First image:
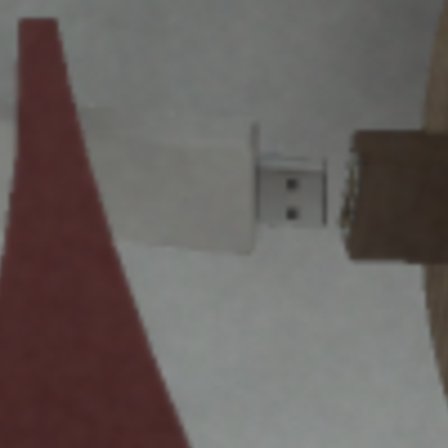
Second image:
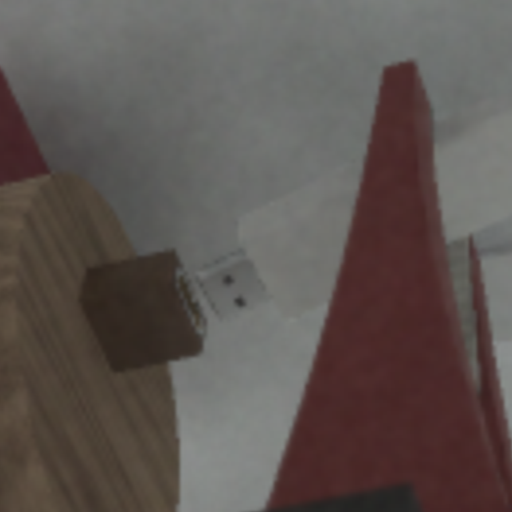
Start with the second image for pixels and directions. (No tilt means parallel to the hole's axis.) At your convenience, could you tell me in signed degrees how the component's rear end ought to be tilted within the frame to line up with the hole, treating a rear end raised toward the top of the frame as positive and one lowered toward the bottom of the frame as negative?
-13.5°
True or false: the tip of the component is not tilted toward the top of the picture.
True
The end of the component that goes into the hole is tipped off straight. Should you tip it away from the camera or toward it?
away
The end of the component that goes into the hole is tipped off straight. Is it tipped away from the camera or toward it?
toward
